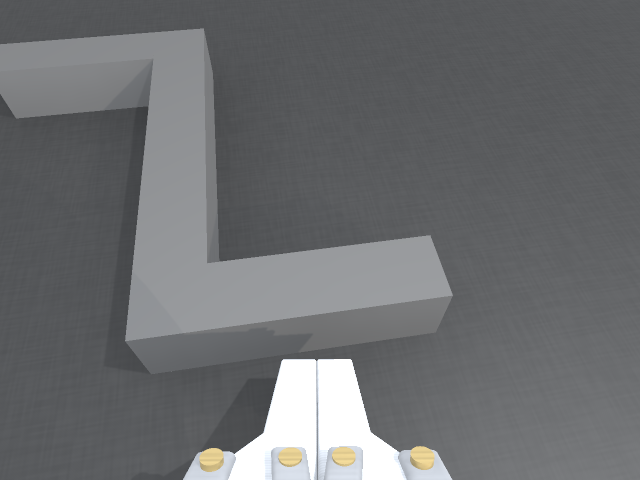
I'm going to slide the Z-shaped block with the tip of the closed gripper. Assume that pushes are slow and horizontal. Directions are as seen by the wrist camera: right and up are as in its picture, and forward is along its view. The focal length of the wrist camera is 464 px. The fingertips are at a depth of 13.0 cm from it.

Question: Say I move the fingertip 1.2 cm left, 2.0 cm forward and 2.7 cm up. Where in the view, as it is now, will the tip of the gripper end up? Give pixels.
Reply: [280, 287]

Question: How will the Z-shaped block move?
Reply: It slides along with almost no turn.

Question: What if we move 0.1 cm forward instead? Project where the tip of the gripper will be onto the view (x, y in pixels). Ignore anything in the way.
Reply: [316, 389]

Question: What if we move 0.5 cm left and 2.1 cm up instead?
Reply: [297, 314]

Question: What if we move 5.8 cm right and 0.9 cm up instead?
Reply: [521, 357]
